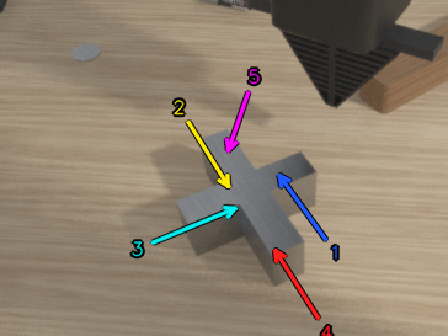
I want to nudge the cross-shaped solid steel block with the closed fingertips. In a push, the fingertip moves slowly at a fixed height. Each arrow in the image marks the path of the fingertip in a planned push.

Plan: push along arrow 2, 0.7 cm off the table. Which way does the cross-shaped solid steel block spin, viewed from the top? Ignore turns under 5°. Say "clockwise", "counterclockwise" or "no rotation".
no rotation
